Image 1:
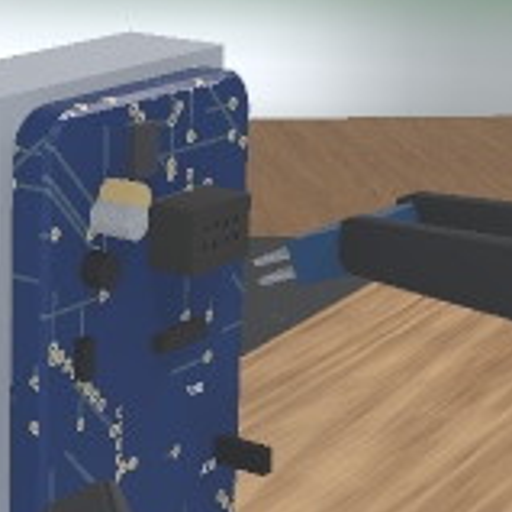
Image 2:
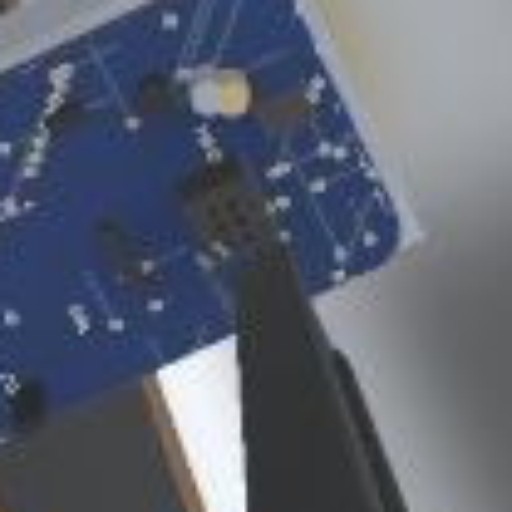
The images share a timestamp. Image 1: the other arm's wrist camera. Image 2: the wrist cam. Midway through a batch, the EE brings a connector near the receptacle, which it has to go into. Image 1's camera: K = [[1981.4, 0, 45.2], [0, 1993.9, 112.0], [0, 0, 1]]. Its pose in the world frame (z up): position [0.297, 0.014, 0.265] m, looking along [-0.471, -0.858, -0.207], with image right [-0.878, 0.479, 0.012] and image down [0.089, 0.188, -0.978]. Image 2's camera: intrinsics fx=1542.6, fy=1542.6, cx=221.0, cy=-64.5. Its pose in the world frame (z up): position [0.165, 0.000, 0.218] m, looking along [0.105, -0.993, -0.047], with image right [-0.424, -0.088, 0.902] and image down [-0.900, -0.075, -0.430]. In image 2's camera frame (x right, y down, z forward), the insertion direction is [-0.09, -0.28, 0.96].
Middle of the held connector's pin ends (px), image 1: (272, 265)
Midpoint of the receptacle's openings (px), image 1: (221, 234)
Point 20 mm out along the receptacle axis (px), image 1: (350, 261)
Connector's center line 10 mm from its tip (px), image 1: (335, 249)
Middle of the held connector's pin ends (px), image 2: (220, 275)
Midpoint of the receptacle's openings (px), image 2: (234, 234)
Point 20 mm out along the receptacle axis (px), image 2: (250, 314)
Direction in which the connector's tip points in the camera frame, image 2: [-0.45, -0.15, 0.88]
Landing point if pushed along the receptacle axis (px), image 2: (214, 244)
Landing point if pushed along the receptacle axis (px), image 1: (221, 254)
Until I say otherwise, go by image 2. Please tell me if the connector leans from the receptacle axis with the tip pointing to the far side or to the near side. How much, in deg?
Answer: 2.9° to the far side
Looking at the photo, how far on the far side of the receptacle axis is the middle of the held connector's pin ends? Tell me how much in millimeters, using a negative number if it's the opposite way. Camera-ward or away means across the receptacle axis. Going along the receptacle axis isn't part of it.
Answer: 0.9
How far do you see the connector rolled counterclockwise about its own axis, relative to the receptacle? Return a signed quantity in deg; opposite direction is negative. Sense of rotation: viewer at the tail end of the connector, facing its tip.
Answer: 0.0
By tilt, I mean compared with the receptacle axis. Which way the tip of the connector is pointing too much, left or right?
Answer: It points too much to the left.
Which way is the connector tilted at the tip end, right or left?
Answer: Left
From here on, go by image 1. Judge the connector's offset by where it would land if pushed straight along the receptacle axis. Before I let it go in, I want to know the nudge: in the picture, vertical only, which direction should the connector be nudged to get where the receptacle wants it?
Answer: Up
